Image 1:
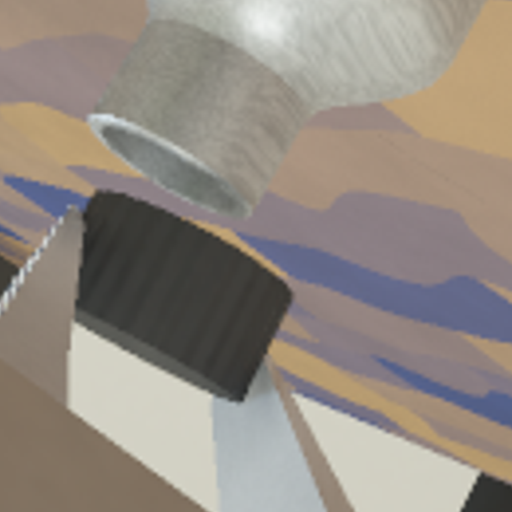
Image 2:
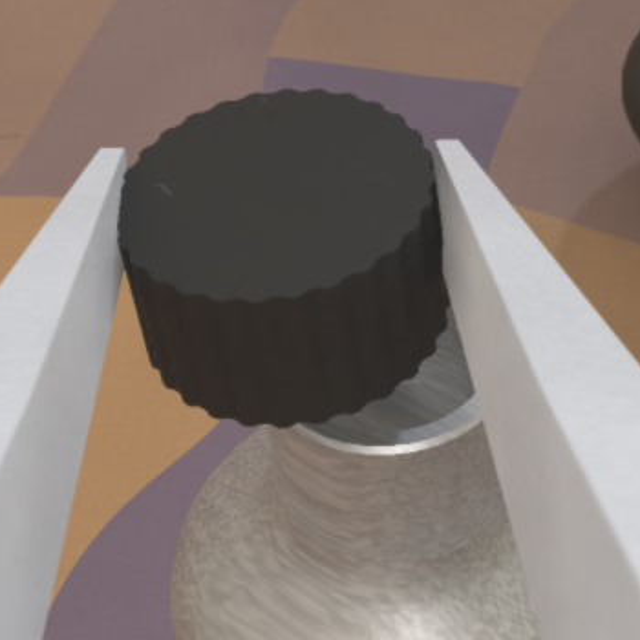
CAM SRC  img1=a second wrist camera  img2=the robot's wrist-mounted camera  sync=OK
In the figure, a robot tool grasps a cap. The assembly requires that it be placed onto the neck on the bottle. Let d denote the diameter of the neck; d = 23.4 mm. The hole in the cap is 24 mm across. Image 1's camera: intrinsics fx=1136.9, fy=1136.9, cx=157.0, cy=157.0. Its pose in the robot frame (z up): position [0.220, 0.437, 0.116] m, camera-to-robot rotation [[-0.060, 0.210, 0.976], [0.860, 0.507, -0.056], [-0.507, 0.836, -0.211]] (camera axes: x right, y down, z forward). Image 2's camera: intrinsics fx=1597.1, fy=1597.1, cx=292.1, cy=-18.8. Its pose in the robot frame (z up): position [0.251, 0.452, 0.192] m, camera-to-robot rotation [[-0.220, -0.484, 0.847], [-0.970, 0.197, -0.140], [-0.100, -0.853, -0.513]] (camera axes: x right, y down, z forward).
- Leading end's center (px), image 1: (192, 246)
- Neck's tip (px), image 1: (167, 170)
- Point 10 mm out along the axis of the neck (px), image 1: (125, 239)
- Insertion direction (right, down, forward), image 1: [0.51, -0.84, 0.21]
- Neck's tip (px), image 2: (385, 352)
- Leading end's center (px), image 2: (296, 308)
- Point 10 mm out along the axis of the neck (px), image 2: (377, 268)
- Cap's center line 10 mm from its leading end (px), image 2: (280, 223)
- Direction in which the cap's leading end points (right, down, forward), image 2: [0.14, 0.84, 0.53]
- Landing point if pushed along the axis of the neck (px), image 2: (303, 360)
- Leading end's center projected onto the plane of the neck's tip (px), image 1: (217, 202)

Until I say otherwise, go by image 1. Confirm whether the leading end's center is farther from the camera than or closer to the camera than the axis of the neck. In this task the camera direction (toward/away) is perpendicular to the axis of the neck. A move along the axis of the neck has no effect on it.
Farther

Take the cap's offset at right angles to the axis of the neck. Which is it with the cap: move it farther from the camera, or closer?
Move it closer to the camera, 1.3 mm.

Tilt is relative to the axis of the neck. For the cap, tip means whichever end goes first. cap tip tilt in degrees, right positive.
-3

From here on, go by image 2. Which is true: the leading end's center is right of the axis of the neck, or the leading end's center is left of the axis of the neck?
Left

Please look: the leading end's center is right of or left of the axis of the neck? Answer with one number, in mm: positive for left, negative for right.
+7.5
